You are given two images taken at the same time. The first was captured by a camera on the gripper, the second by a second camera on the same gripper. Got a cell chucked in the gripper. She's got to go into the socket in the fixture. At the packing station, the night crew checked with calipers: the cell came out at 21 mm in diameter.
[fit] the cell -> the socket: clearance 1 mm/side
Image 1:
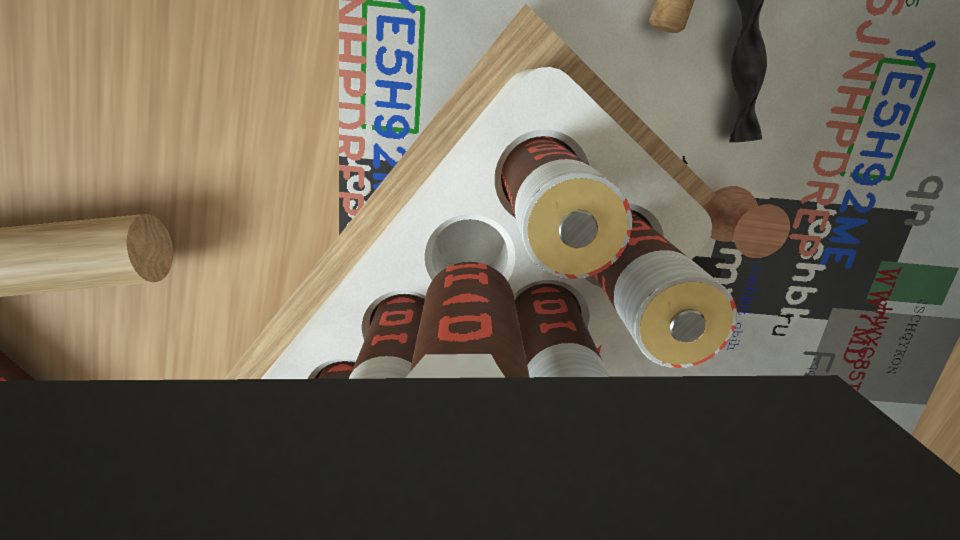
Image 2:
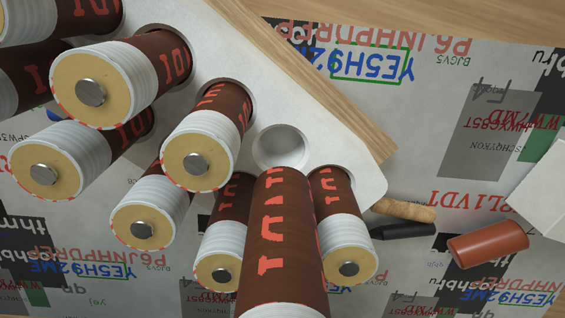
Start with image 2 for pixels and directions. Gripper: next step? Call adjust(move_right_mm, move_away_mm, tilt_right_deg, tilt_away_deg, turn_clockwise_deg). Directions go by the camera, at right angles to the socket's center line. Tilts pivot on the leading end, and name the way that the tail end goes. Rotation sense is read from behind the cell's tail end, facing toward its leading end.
adjust(-0.6, 0.0, 0, 0, 0)
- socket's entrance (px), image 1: (469,258)
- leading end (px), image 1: (469,302)
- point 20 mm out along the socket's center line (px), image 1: (469,284)
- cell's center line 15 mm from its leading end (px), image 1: (469,332)
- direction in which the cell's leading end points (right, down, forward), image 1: [-0.02, -0.35, 0.94]
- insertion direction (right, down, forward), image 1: [-0.02, -0.35, 0.94]
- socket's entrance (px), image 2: (280,151)
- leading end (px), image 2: (282,190)
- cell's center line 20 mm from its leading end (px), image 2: (282,226)
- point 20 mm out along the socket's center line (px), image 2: (280,172)
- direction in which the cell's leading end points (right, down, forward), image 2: [0.00, -0.46, 0.89]
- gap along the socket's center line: 32.9 mm
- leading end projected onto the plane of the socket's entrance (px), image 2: (282,151)
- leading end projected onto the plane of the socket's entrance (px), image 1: (469,256)
